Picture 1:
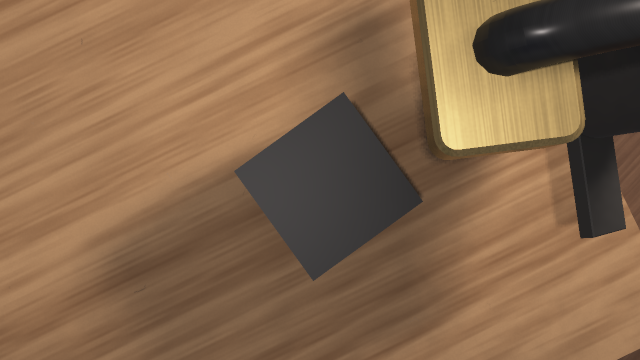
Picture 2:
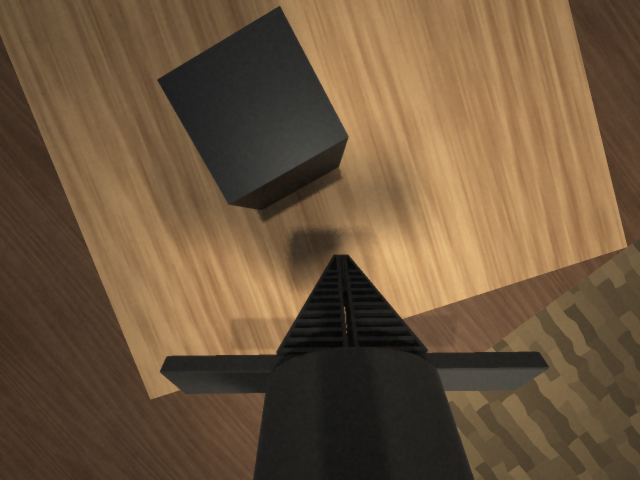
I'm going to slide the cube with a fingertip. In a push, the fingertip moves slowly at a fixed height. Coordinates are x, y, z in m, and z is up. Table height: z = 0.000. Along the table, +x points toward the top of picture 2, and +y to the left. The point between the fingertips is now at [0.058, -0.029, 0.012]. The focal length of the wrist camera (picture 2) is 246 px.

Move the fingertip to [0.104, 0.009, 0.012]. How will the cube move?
It slides, and turns clockwise by about 15° (seen from above).
